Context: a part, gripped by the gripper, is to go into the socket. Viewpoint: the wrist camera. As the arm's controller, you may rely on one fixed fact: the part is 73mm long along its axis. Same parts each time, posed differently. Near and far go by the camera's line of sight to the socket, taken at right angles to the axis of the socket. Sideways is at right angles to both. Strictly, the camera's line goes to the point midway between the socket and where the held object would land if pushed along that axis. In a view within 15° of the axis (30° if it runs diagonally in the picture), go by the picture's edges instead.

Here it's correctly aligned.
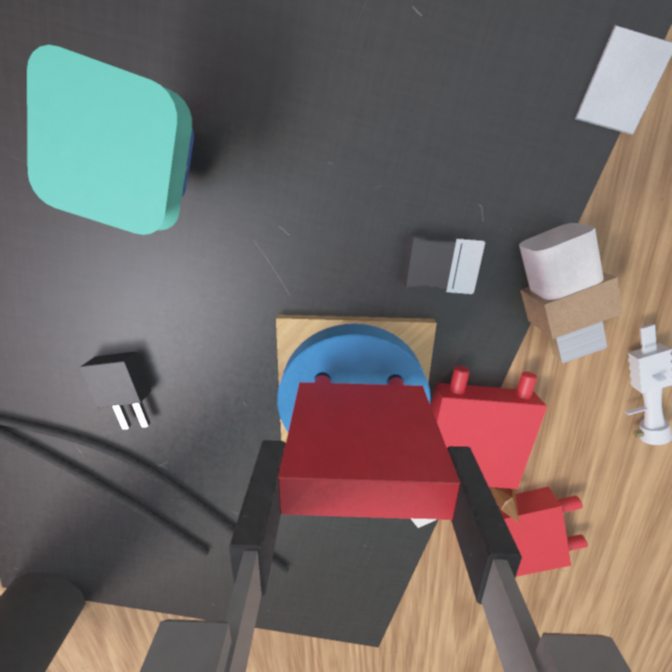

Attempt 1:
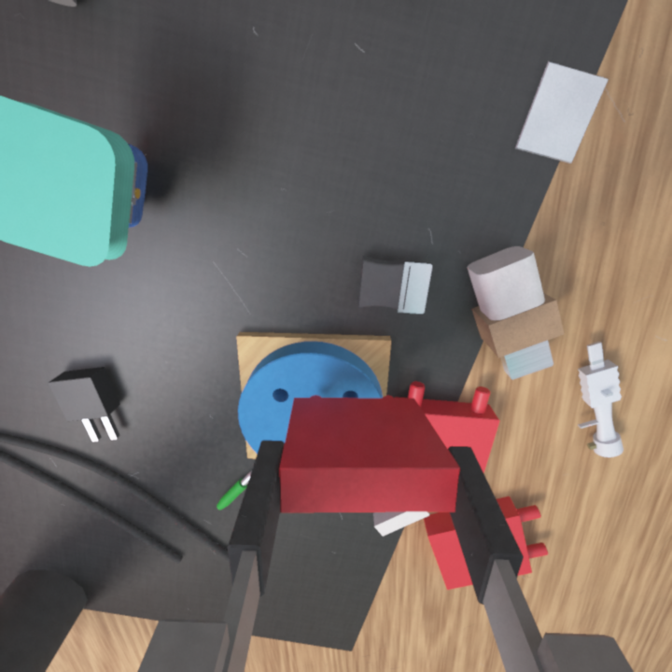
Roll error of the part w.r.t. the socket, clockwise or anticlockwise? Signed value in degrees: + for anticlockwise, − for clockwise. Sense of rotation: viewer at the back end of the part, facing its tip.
0

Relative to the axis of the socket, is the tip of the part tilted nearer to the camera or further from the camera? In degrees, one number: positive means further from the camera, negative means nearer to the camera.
+11

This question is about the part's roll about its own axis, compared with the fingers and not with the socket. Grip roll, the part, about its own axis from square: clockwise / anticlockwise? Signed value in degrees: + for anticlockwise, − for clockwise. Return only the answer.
0
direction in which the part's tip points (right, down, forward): [-0.04, -0.21, 0.98]

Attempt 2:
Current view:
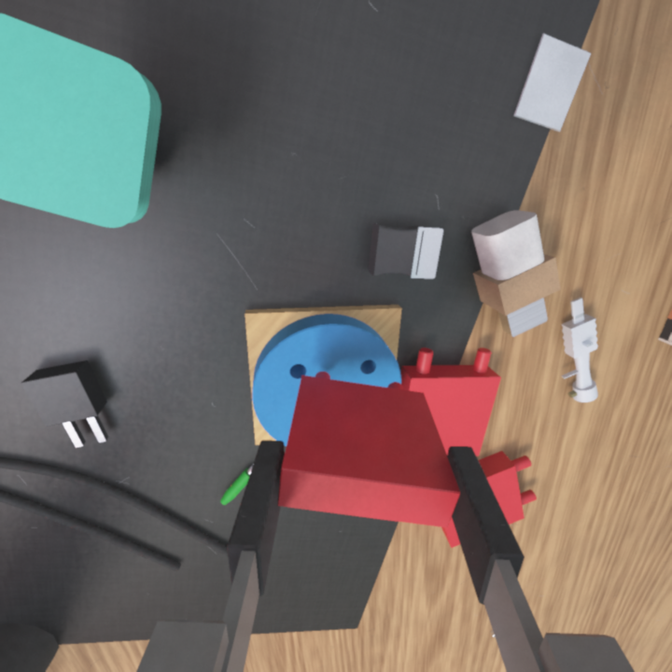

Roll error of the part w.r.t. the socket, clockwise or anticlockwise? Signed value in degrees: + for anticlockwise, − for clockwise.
-8

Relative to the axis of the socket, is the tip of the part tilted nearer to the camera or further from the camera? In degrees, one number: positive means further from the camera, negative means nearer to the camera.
+4

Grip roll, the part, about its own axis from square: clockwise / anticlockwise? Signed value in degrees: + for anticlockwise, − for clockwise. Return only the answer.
-8
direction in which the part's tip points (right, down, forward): [0.02, -0.39, 0.92]

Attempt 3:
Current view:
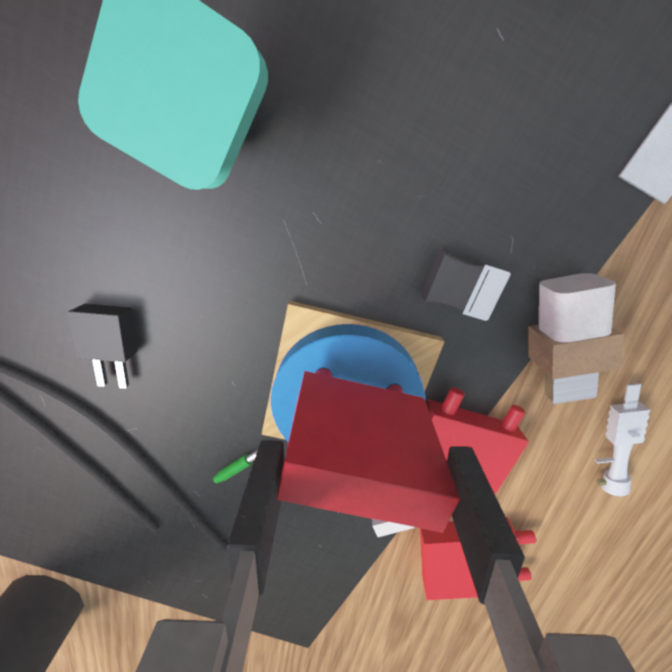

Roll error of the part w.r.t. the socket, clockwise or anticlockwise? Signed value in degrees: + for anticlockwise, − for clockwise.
0

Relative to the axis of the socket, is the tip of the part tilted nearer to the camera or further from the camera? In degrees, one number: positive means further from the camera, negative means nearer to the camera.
0

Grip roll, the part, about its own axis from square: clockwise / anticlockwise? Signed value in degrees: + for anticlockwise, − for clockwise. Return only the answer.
-13
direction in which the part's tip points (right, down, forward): [0.02, -0.39, 0.92]

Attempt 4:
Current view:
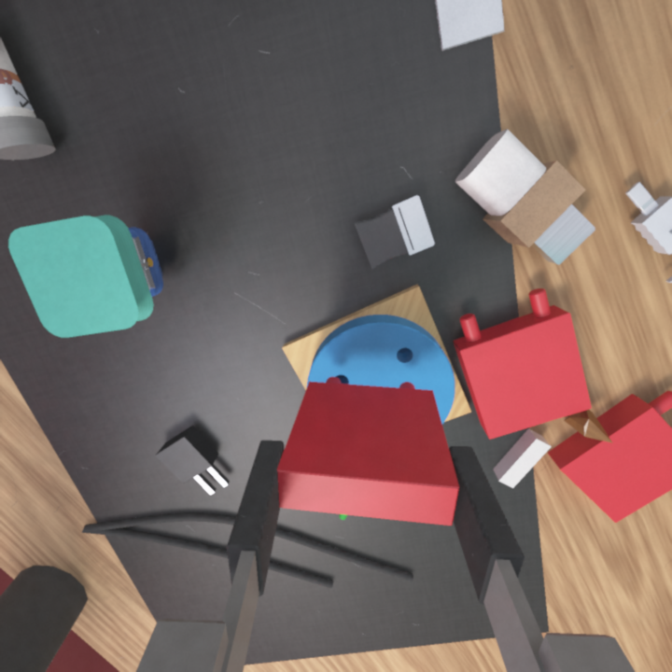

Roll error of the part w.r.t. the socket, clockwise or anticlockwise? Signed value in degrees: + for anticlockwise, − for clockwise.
-27

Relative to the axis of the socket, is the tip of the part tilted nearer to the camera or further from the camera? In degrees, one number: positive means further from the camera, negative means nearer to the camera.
-2

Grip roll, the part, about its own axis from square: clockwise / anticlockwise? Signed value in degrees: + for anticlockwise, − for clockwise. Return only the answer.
0
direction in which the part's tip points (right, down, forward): [0.11, -0.37, 0.92]

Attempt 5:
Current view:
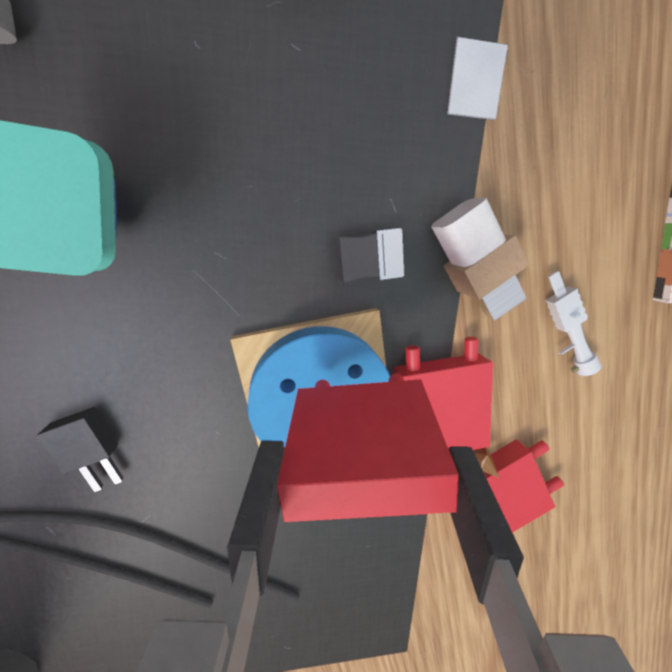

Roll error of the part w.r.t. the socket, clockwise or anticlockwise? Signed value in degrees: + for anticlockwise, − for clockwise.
-3

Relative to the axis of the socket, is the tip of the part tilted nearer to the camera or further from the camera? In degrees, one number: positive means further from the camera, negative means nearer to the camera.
-1

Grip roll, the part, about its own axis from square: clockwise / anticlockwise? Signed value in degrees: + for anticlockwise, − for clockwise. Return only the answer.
+7
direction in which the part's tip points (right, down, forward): [0.02, -0.39, 0.92]

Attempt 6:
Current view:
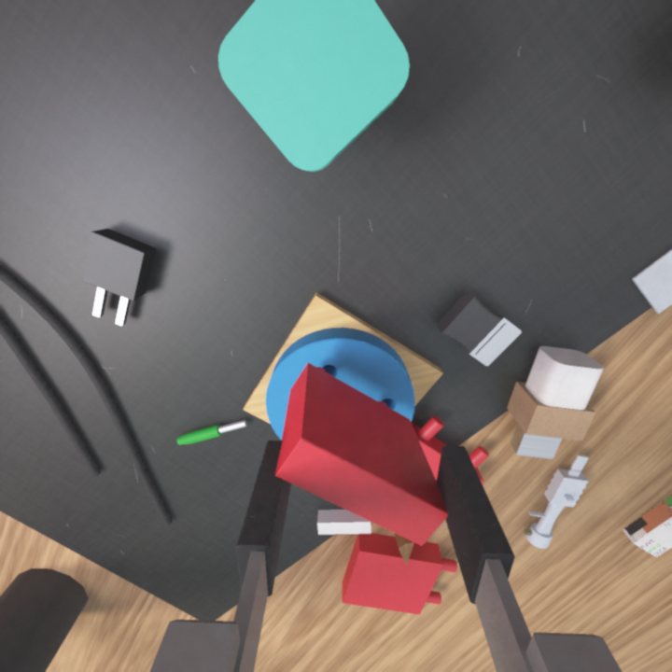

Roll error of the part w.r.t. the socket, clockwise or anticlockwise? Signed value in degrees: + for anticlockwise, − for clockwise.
0

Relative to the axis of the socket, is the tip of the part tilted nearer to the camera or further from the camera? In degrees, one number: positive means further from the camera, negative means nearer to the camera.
+4

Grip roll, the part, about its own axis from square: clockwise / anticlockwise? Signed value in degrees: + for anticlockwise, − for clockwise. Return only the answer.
-31
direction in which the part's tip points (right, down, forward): [-0.04, -0.32, 0.95]

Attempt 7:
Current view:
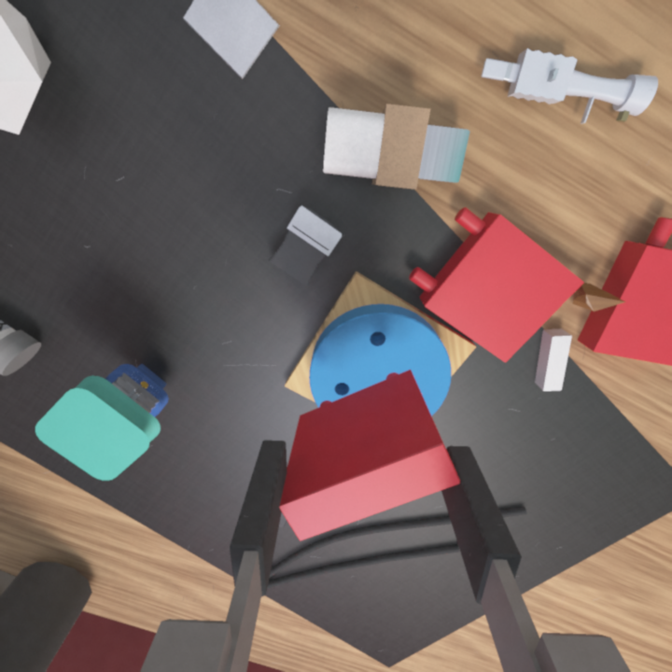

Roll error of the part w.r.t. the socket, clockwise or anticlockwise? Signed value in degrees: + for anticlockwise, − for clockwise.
-33

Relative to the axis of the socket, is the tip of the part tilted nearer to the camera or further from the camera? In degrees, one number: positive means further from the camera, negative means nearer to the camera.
+6

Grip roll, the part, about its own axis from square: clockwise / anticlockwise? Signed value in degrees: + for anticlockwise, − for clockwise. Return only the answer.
+27
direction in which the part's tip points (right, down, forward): [0.03, -0.29, 0.96]
